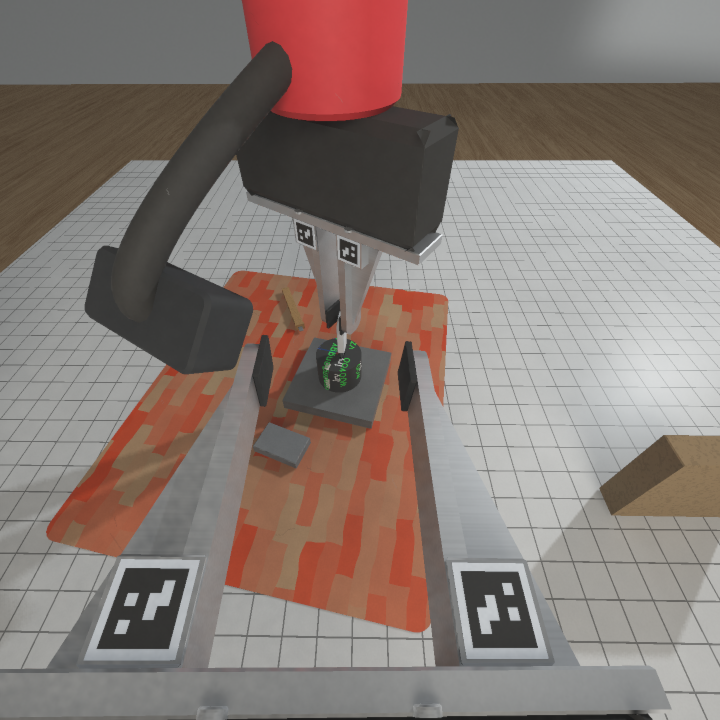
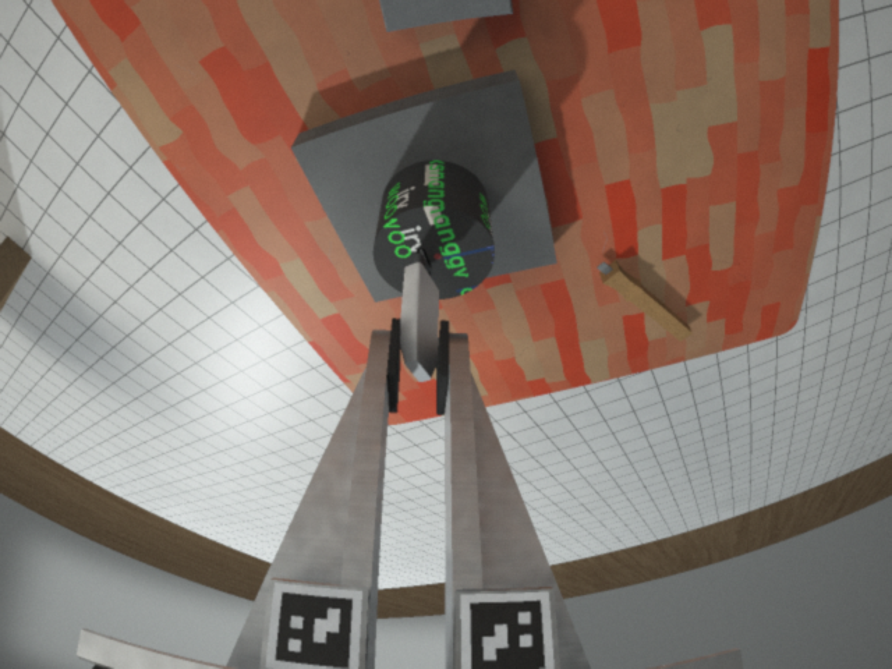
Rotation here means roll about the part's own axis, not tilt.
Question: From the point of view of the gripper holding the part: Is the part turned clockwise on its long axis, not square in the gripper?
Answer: no
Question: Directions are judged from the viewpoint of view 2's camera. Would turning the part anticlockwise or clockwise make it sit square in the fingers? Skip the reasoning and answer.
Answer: clockwise
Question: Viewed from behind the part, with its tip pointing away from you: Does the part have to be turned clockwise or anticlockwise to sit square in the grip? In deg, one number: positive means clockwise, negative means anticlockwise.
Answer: 27.9
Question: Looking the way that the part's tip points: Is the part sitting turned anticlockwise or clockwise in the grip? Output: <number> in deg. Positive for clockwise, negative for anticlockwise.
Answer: -27.9
